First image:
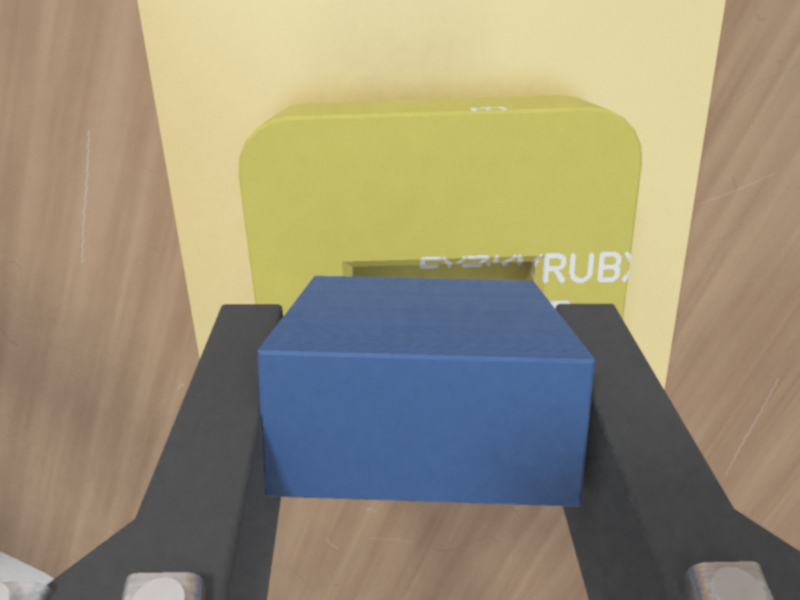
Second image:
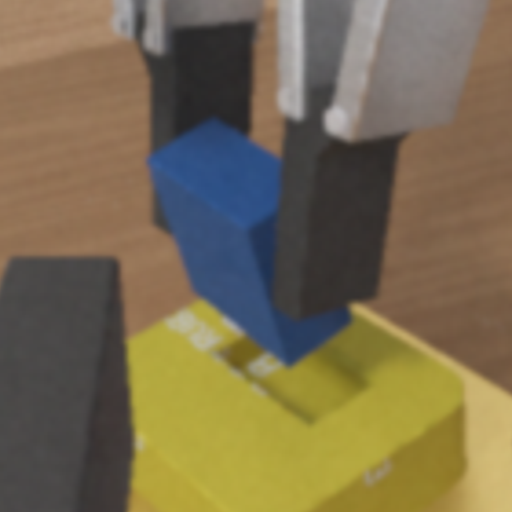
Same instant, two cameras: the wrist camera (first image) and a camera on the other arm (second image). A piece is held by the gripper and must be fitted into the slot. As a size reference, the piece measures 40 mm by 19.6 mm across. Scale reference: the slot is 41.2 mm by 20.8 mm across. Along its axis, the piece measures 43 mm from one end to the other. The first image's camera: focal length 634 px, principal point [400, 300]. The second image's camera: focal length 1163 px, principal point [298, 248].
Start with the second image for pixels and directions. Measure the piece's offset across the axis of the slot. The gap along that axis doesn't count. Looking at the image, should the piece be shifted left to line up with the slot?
No

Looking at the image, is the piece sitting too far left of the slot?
Yes

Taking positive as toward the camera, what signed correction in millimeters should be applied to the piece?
-9 mm

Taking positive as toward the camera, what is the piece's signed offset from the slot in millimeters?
+9 mm

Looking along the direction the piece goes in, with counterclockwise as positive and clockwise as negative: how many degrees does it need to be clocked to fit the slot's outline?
3°

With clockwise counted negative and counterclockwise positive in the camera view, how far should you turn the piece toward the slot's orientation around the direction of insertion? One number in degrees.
+3°

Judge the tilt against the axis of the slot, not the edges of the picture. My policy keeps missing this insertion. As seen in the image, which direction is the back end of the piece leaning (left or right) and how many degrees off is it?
Left, 6 degrees

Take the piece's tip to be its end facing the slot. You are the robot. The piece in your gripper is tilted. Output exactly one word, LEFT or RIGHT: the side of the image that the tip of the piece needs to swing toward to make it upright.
LEFT

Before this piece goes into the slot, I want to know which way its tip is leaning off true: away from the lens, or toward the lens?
Away from the lens
